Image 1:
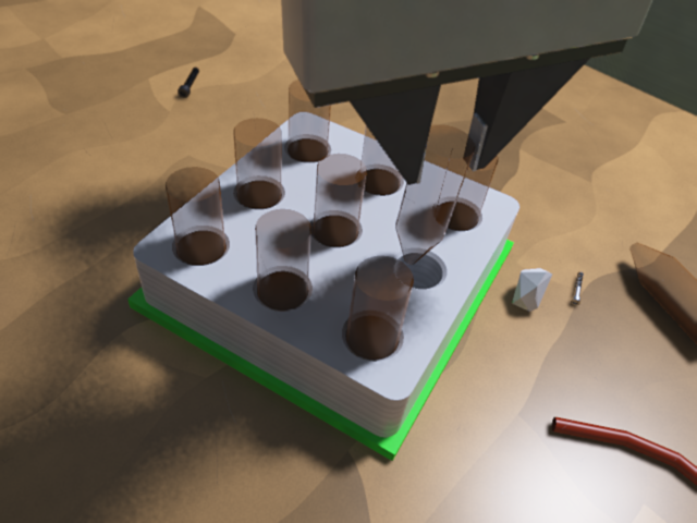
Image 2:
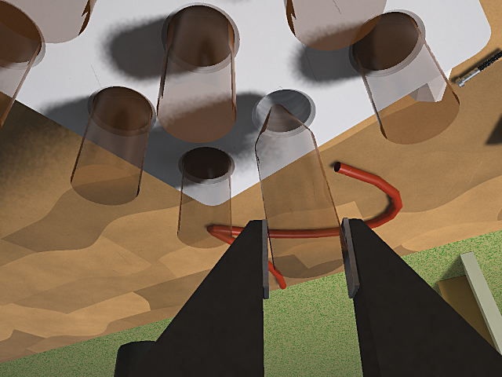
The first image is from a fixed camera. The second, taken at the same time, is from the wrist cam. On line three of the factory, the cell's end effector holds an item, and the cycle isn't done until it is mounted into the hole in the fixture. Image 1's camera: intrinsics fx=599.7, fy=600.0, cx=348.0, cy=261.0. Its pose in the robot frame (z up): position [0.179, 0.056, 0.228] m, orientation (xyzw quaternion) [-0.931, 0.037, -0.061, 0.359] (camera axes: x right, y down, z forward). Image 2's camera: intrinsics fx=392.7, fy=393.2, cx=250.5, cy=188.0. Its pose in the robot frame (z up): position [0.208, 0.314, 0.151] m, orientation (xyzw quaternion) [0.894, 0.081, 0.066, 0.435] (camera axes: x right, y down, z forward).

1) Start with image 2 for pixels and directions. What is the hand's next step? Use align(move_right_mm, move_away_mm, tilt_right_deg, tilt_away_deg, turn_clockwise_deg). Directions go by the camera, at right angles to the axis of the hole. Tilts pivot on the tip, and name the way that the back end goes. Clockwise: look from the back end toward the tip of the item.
align(2.3, 4.4, -4, 0, 0)
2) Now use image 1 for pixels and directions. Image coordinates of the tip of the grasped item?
(410, 260)
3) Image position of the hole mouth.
(419, 268)
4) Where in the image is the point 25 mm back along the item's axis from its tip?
(423, 217)
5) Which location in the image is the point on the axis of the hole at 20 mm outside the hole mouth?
(427, 235)
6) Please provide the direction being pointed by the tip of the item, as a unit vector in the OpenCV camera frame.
[-0.14, 0.69, 0.71]
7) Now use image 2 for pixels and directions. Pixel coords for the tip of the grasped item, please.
(276, 109)
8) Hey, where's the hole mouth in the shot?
(283, 114)
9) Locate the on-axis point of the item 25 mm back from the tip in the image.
(288, 160)
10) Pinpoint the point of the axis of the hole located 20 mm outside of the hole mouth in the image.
(289, 154)
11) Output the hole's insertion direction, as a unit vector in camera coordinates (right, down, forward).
[-0.05, -0.79, 0.61]
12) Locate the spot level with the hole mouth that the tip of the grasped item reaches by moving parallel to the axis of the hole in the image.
(276, 106)
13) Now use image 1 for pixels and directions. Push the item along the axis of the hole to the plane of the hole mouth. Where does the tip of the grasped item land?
(409, 262)
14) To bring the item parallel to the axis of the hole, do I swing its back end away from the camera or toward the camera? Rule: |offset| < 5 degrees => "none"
none
